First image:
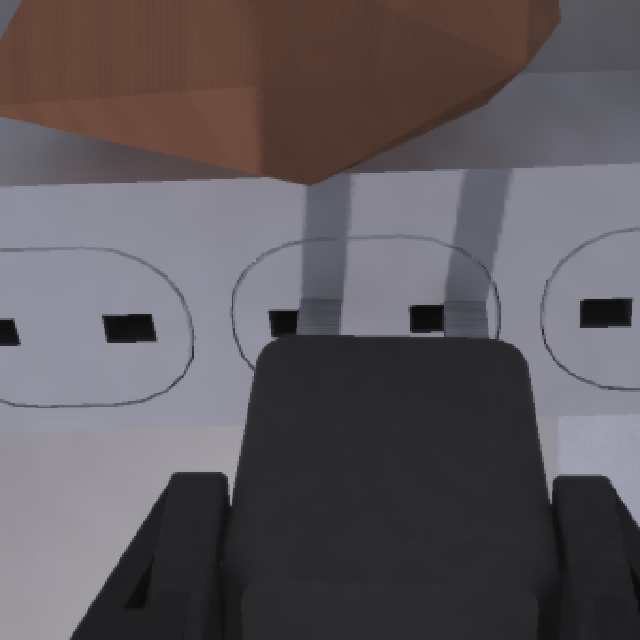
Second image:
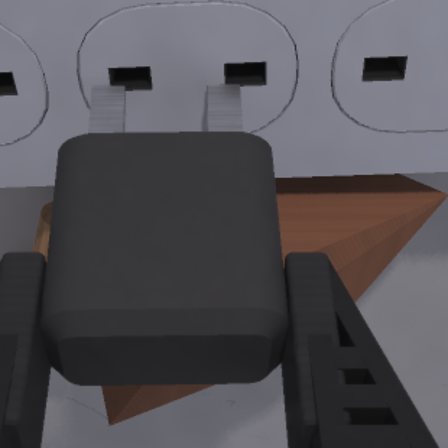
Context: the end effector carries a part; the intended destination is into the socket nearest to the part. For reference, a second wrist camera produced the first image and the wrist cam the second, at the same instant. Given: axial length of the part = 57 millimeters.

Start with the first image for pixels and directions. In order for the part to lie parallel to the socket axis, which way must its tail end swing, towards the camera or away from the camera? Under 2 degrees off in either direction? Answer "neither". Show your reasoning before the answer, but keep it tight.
Leading end at [392, 308]
50 mm back along its center line: [389, 585]
If it were straight, that would be at [396, 620]
The difference has a component of 31.8 px towards the camera
At about 5.6 px/mm, that's 31.8 / 5.6 = 5.7 mm
Its tail end leans asin(5.7 / 50) = 7° that way, so its leading end points away from the camera
=> away

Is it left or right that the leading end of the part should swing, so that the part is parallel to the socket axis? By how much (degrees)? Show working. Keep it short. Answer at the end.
Leading end at [392, 308]
50 mm back along its center line: [389, 585]
If it were straight, that would be at [396, 620]
The difference has a component of 7.0 px left
At about 8.76 px/mm, that's 7.0 / 8.76 = 0.8 mm
Its tail end leans asin(0.8 / 50) = 1° that way, so its leading end points right
=> left, 1 degree

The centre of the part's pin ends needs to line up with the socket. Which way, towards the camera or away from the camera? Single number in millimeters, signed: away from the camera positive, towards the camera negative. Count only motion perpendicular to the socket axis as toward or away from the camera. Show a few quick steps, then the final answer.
The first image: leading end at [392, 308], socket at [365, 320]
The second image: leading end at [166, 90], socket at [187, 76]
Let g be the gap along the axis, d the offset away from the first image's camera, and s the offset to the right in the first image
s ≈ 4.2 mm
In the first image it looks -1.9 mm out along the axis: 0.7 g + 0.72 d - 0.01 s = -1.9
In the second image it looks 2.7 mm out along the axis: 0.62 g - 0.78 d = 2.7
Solving: g = 0.5 mm, d = -3.1 mm
=> 3.1

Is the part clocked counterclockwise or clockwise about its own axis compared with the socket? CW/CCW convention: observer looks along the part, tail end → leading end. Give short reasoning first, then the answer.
Across its leading end, its midline runs from [301, 307] to [484, 310]
Matched to the socket, that would run from [301, 311] to [484, 306]
So it's rolled about 3° clockwise
=> clockwise

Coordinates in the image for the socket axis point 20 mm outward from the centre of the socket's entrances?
[363, 424]

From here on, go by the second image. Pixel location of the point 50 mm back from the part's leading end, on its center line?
[165, 321]

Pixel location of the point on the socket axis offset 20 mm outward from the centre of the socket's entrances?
[187, 148]

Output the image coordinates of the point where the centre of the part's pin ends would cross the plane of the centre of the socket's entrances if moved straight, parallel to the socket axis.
[166, 89]

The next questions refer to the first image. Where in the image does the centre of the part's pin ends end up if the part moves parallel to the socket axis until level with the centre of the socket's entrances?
[392, 306]
